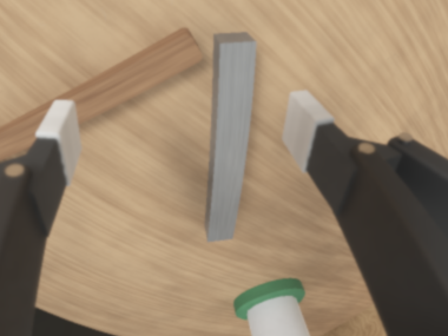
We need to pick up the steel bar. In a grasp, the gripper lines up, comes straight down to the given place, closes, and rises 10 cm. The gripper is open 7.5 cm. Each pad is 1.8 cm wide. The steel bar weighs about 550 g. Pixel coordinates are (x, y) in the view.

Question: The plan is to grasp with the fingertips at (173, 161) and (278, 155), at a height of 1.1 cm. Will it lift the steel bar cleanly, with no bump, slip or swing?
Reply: Yes
